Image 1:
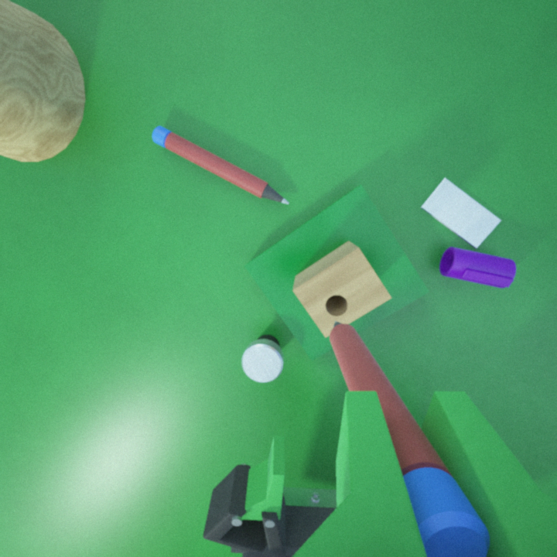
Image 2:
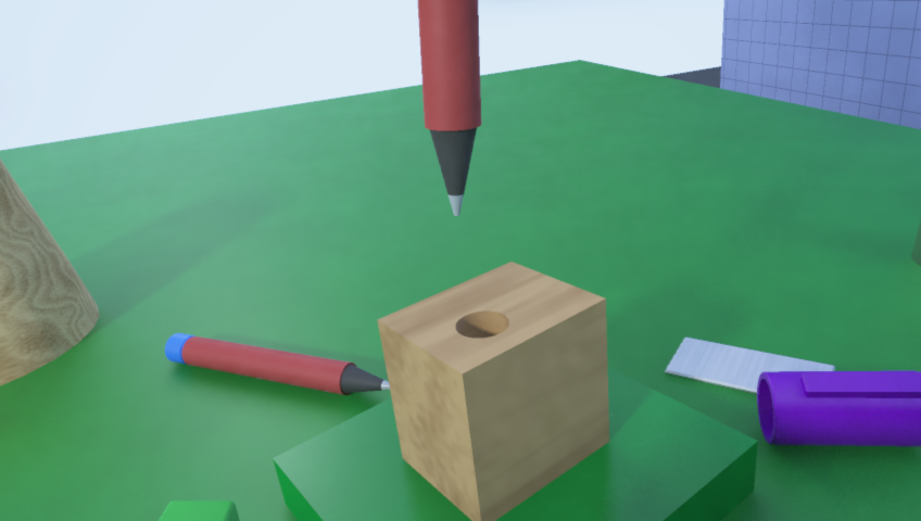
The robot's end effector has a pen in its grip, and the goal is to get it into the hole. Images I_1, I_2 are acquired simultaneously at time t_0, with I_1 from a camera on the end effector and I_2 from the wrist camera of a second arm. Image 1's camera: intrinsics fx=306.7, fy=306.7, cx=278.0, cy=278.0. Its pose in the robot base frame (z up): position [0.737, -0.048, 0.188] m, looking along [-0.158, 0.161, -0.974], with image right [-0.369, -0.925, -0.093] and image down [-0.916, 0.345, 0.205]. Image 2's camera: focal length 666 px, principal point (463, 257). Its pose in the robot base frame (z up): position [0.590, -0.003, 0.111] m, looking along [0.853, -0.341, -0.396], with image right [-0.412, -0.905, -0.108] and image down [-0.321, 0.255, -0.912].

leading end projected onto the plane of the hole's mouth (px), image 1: (331, 305)
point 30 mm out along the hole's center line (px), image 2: (465, 172)
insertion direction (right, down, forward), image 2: [0.11, 0.91, 0.40]
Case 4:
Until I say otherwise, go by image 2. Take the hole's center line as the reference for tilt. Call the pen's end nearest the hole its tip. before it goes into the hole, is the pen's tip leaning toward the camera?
yes
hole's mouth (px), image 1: (336, 305)
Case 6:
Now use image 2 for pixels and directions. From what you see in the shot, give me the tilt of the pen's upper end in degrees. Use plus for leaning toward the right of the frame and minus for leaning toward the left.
4.2°
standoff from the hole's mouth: 2.24 cm
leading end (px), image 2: (456, 215)
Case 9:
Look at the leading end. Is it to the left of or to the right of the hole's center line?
left
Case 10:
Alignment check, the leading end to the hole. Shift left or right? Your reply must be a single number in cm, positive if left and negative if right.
-0.23
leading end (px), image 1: (335, 322)
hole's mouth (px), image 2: (482, 324)
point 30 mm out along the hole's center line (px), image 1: (344, 329)
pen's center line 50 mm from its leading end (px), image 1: (370, 389)
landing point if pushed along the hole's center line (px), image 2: (470, 325)
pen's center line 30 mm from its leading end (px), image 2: (449, 36)
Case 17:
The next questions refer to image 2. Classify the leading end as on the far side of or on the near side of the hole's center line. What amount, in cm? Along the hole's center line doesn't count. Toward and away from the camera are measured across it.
near side, 0.01 cm
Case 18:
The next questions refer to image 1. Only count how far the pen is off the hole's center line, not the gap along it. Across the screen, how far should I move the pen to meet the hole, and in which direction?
2.3 mm to the right
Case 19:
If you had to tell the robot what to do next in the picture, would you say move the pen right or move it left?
I'd say move it right.
